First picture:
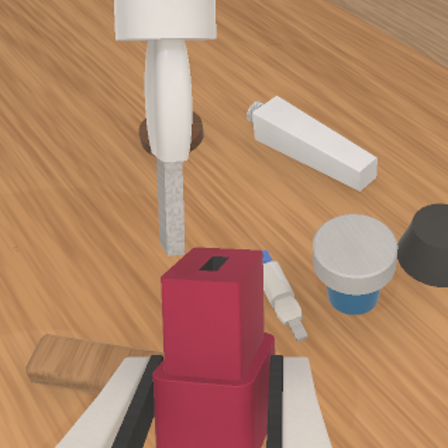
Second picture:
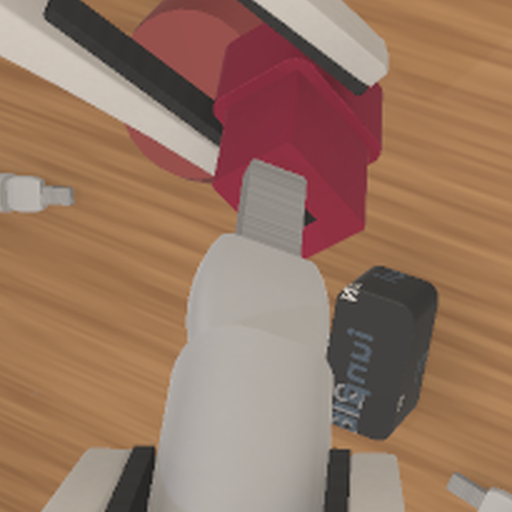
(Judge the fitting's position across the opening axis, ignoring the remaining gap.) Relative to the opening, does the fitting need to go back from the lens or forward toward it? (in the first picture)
Back from the lens, 5.1 mm.
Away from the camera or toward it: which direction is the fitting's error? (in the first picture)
Toward the camera.
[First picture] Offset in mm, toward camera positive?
5.1 mm
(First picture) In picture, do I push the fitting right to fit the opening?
Yes
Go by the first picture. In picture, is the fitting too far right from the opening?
No
